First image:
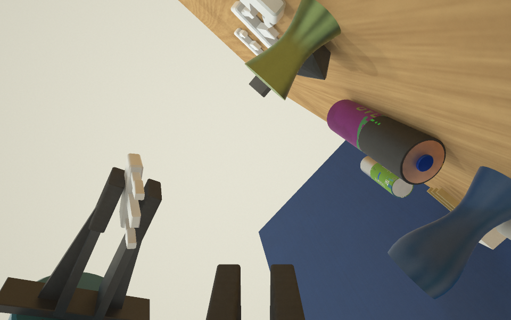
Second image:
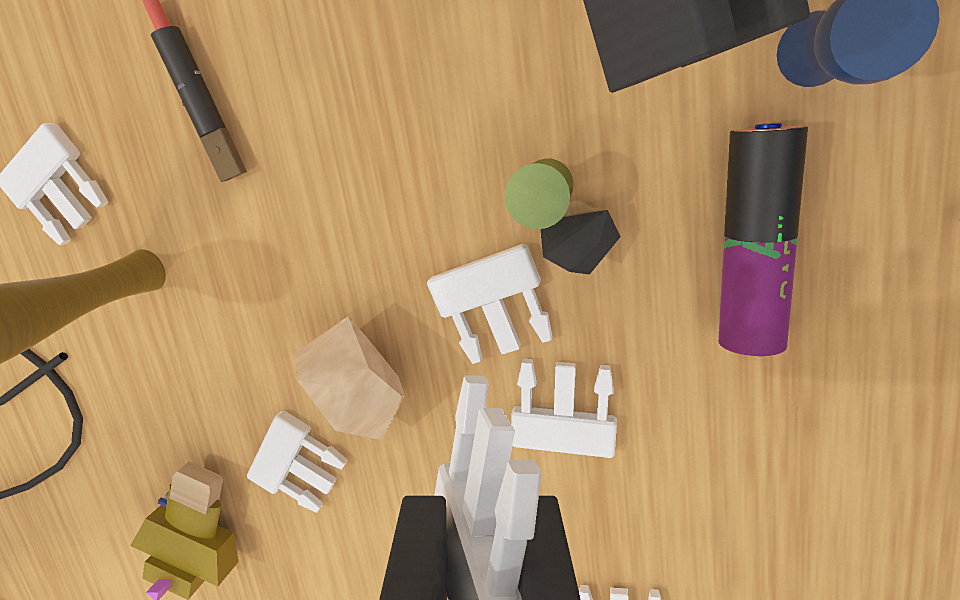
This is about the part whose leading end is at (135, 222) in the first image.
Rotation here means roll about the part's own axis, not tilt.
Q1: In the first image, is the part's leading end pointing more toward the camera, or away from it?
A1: toward
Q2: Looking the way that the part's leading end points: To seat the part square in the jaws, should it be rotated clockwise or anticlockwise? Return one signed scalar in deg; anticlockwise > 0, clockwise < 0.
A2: 14
